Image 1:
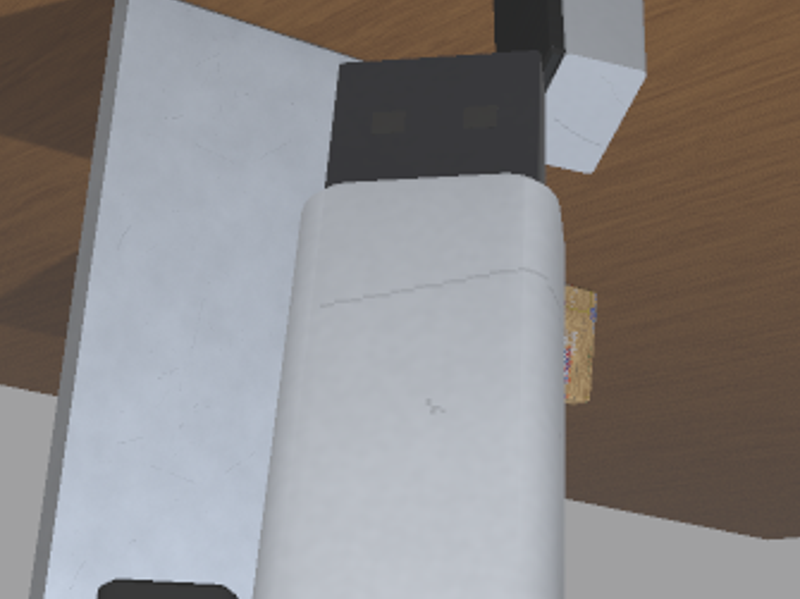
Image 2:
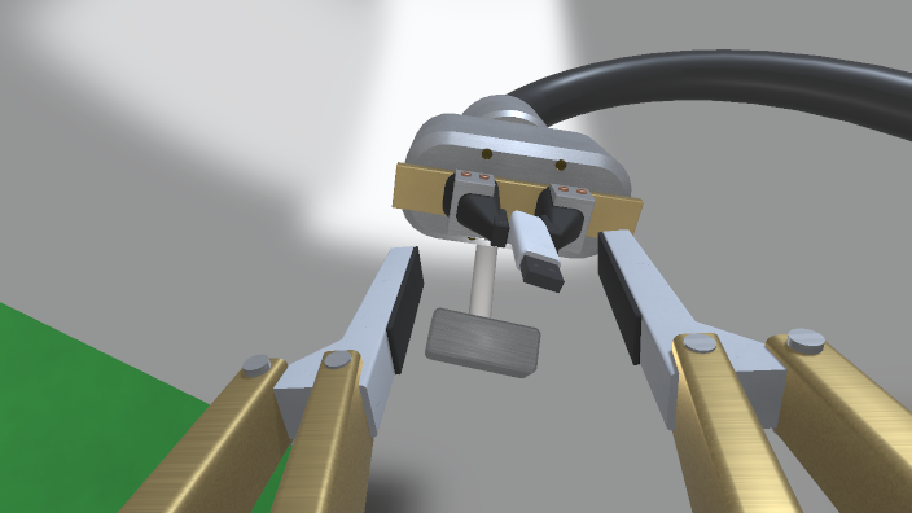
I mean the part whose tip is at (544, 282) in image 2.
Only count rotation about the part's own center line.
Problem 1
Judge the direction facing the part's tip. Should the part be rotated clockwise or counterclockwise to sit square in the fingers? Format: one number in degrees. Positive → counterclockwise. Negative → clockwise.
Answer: 10
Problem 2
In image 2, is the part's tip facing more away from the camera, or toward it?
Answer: Toward
